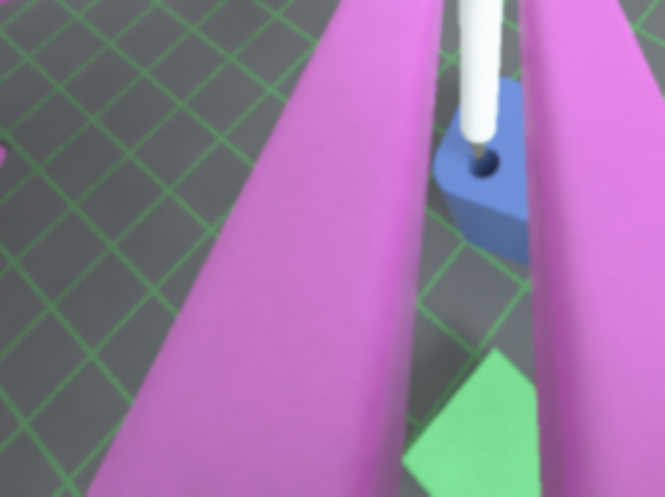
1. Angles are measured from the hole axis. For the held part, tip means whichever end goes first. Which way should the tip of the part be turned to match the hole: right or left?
Right
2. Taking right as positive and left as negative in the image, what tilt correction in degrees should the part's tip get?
9°
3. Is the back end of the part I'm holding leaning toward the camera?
Yes.
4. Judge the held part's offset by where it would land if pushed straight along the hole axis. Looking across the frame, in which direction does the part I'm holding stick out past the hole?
To the left.
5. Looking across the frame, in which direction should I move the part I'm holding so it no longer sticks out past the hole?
To the right.
